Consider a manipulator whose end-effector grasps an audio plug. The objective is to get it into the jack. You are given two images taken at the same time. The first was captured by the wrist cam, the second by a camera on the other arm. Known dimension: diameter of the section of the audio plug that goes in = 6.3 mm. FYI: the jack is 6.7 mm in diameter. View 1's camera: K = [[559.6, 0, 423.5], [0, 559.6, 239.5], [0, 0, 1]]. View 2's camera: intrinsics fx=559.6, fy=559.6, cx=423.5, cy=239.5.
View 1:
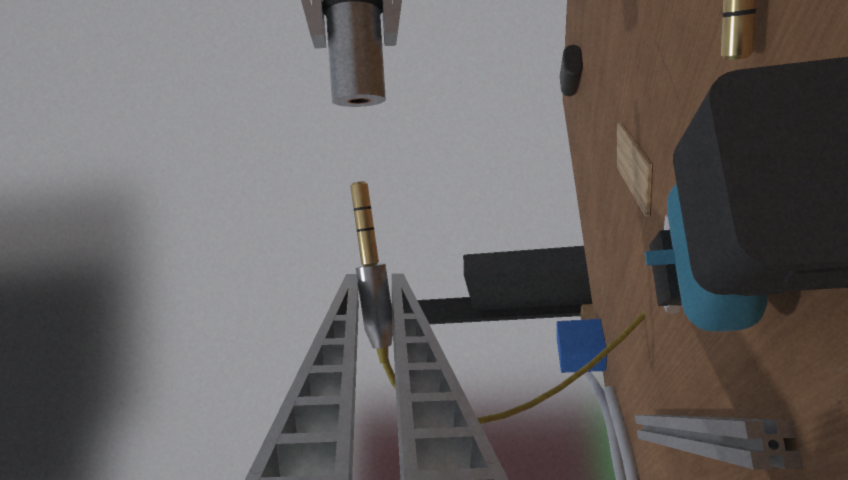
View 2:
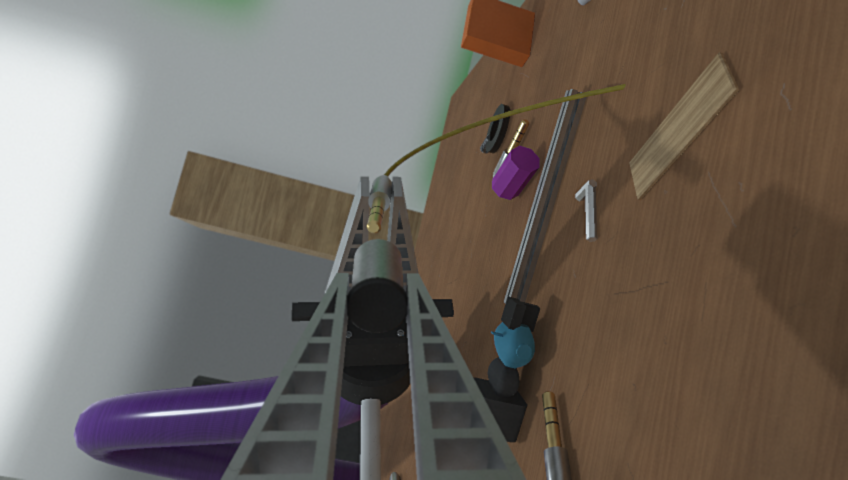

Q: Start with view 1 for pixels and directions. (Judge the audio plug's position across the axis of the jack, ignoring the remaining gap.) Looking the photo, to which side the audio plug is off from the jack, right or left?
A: Left
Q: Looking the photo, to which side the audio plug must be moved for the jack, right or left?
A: Right
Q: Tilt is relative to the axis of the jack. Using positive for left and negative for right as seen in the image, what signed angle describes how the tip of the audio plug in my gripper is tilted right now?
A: 4°
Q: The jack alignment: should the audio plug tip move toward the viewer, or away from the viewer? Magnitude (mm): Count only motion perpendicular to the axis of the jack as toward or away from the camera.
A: 0.9 mm toward
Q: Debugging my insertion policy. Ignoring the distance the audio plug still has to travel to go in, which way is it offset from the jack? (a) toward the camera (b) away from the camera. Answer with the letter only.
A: b
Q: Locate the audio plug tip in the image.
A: (358, 182)
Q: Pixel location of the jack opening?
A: (359, 101)
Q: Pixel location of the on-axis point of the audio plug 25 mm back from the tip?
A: (368, 251)
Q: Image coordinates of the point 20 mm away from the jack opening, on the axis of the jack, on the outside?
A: (362, 157)
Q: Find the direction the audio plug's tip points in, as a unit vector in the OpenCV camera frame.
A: [-0.14, -0.99, -0.03]
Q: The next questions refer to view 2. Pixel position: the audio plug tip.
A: (373, 227)
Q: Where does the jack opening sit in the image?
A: (378, 260)
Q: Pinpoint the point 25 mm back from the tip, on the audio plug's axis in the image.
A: (378, 205)
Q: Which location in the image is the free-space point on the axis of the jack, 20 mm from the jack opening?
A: (378, 238)
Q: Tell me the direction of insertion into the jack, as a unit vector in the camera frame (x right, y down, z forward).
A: [0.07, 0.45, -0.89]
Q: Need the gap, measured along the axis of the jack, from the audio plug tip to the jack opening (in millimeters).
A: 28.4
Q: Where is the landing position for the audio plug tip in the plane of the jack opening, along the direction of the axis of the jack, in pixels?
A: (372, 258)
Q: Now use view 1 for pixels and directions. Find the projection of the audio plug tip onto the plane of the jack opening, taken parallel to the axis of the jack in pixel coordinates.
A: (353, 101)
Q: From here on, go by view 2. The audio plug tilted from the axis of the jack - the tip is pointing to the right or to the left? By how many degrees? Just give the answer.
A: 4 deg left
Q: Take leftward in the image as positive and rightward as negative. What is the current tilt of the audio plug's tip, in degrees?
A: 4°
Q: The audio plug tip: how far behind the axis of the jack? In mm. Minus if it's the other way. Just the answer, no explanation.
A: -0.8
